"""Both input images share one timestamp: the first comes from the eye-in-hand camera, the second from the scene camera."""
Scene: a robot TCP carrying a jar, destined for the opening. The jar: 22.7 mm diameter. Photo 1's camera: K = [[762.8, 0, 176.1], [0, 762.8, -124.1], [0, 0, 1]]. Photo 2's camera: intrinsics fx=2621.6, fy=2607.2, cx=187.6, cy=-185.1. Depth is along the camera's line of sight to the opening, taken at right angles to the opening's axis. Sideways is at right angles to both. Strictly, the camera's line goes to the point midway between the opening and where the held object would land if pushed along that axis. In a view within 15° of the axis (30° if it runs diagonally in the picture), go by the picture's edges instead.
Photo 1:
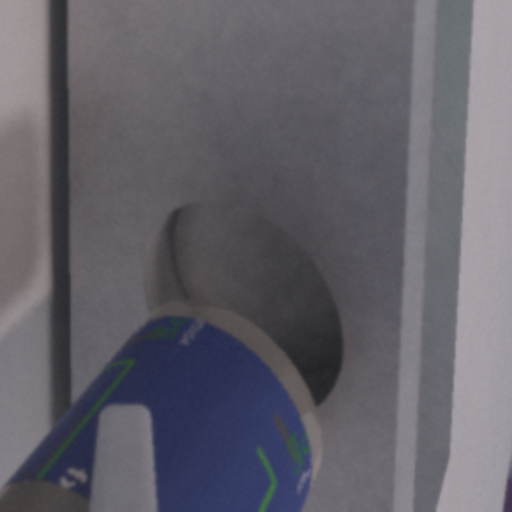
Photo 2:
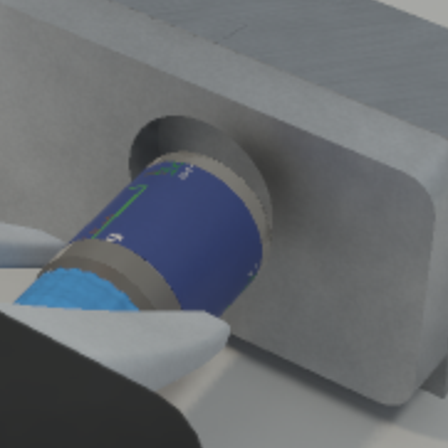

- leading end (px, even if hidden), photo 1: (229, 387)
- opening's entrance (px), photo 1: (235, 309)
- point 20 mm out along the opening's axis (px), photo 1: (143, 433)
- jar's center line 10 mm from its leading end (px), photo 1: (185, 458)
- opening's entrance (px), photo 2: (199, 190)
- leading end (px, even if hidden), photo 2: (211, 211)
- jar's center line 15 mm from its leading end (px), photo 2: (159, 265)
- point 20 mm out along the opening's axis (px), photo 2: (125, 258)
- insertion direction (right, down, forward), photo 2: [0.54, -0.39, 0.74]
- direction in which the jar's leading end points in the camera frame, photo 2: [0.51, -0.40, 0.76]
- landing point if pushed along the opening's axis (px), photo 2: (230, 194)
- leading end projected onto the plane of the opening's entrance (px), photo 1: (249, 357)

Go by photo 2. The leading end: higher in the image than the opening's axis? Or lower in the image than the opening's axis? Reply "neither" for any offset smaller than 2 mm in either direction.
lower

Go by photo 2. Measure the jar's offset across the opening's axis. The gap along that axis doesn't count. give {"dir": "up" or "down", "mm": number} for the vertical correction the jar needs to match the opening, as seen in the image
{"dir": "up", "mm": 3.4}

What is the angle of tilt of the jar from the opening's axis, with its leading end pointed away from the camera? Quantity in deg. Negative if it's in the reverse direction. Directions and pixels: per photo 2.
1

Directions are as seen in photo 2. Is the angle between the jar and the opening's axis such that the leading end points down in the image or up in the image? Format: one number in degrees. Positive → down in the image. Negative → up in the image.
-2

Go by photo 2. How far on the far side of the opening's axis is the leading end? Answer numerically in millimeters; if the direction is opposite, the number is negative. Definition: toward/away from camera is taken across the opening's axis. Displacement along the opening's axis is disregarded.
-4.4

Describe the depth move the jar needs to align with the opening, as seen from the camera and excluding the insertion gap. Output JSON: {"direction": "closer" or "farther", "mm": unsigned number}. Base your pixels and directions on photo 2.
{"direction": "farther", "mm": 4.4}

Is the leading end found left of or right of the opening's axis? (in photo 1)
right

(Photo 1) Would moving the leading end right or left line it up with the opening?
left
